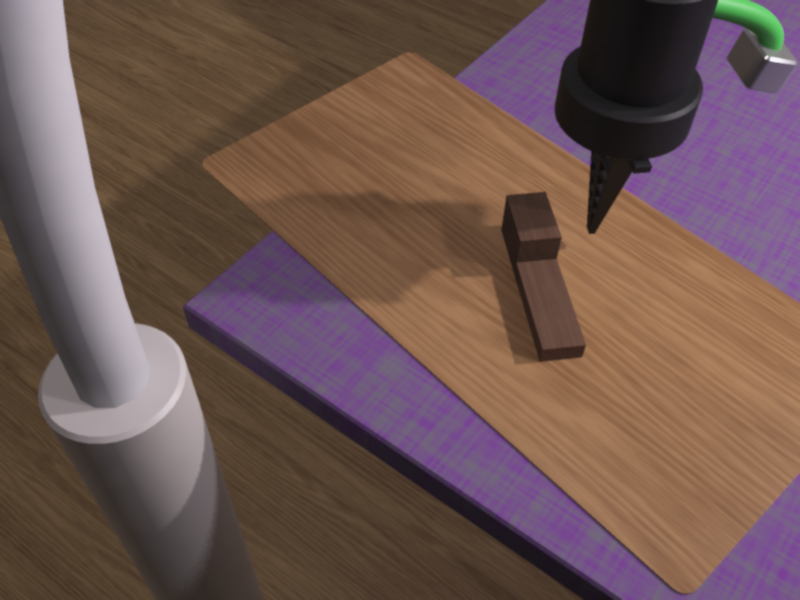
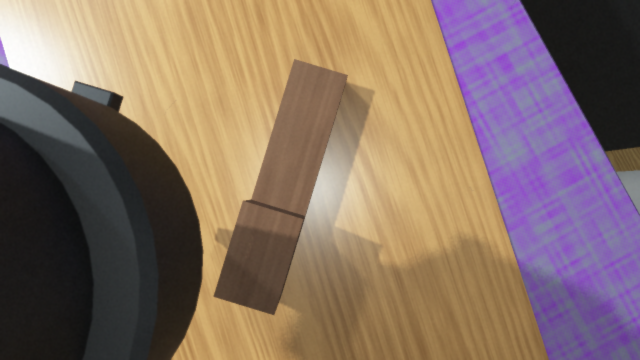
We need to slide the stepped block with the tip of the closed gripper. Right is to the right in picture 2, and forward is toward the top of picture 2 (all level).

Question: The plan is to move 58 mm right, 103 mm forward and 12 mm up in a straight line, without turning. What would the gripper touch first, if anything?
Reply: Nothing
